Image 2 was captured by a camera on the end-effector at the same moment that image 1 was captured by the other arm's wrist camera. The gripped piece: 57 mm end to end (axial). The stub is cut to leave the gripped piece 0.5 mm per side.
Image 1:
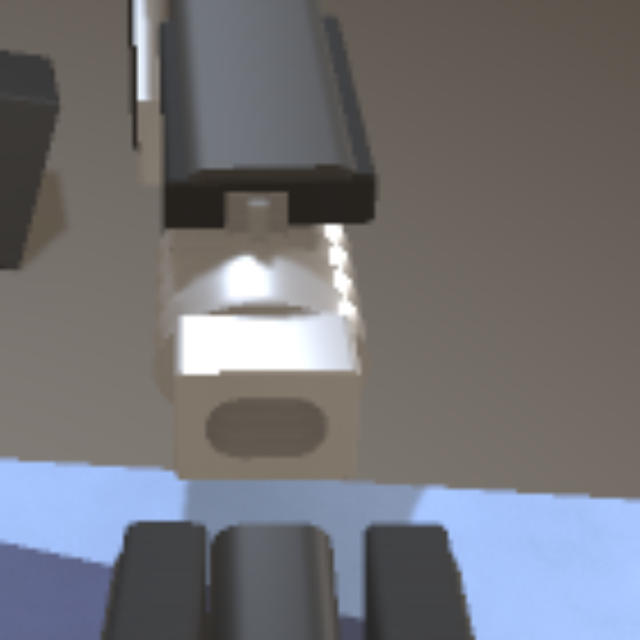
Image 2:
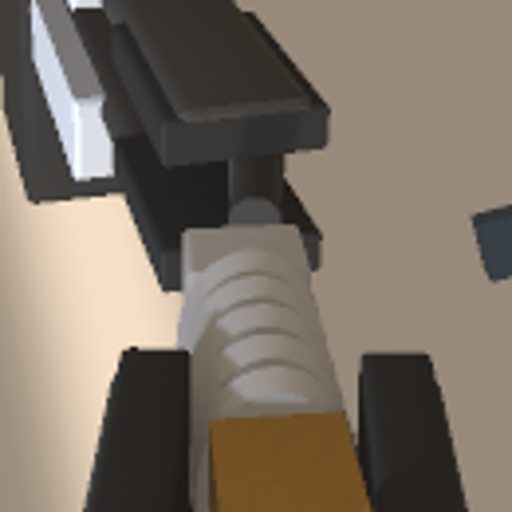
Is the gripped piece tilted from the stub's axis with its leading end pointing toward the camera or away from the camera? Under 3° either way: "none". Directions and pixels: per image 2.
none
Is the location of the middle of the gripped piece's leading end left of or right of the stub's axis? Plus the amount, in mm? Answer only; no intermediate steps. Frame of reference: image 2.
Left, 1.5 mm
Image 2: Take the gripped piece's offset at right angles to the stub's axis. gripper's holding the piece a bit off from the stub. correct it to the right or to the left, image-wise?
to the right
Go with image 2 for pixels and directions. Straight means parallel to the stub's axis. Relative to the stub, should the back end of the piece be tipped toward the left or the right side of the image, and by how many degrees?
Toward the left side, 6.9 degrees
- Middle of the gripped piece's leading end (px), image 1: [266, 428]
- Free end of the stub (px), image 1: [271, 547]
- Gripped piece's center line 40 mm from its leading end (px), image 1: [251, 233]
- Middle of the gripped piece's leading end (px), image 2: [240, 294]
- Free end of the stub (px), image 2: [254, 237]
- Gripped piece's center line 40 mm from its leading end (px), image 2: [279, 507]
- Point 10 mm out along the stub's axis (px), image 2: [253, 274]
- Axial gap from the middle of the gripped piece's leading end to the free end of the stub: 14.8 mm
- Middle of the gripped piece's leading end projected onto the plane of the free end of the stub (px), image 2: [243, 237]
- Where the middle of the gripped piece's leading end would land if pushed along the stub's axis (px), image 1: [272, 537]
